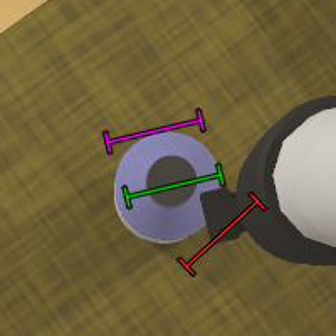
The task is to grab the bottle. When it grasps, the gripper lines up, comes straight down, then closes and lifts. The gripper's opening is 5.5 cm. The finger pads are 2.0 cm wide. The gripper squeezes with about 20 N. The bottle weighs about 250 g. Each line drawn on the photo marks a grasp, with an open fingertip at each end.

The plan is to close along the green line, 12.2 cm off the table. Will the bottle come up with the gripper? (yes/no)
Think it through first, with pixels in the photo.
Open fingertips: (126, 197) and (220, 174)
Way in: clear.
The fingers overlap it by 1.9 cm from their tips.
Width at the pads: 2.7 cm
Once gripped, the pads press on it head-on.
Weight: about 250 g
Center of mass: (165, 190), 0.3 cm horizontally from the middle of where it's gripped
The pads can hold that.
Answer: yes
